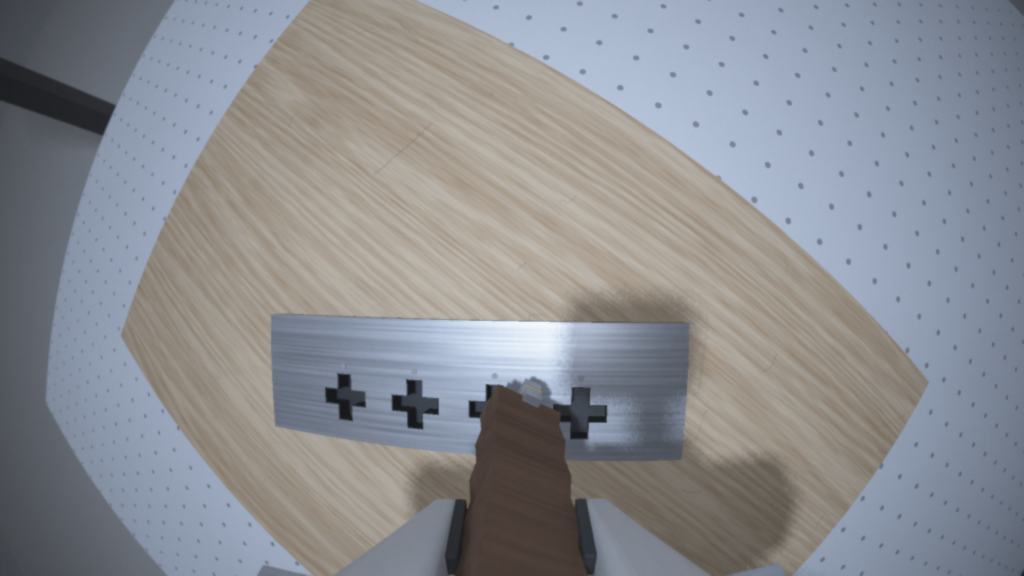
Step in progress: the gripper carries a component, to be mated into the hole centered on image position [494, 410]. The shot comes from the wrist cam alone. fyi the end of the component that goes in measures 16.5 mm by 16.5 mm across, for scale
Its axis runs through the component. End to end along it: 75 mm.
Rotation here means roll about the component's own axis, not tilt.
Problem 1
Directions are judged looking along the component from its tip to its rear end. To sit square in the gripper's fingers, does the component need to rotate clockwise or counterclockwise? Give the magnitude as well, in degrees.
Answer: 28° clockwise
